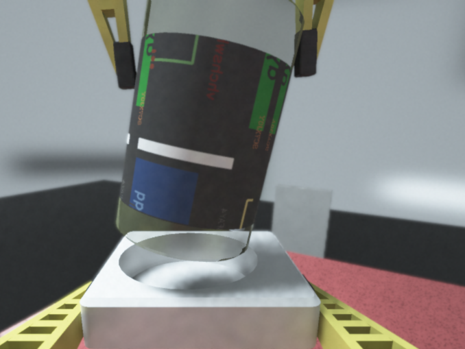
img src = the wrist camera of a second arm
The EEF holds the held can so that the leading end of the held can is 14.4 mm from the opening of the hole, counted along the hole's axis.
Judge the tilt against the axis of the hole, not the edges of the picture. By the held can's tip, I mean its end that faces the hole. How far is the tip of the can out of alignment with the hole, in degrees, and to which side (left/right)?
11 degrees, left

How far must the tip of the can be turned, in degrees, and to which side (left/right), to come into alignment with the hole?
11 degrees, right

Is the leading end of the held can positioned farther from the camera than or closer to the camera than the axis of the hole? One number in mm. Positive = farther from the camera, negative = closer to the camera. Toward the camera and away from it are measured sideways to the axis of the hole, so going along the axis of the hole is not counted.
-11.1

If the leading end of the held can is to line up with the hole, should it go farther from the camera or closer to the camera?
Farther

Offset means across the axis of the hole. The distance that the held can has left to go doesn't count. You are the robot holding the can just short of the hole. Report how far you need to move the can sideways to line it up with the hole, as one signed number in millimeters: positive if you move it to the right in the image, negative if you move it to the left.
+2.6 mm
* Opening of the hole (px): (188, 255)
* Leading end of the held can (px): (182, 234)
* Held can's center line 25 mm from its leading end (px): (193, 177)
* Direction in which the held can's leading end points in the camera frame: [-0.19, 0.95, 0.24]
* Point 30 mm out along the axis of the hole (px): (188, 193)
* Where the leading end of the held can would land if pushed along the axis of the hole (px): (183, 265)
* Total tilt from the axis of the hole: 11 degrees
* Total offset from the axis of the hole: 11.4 mm
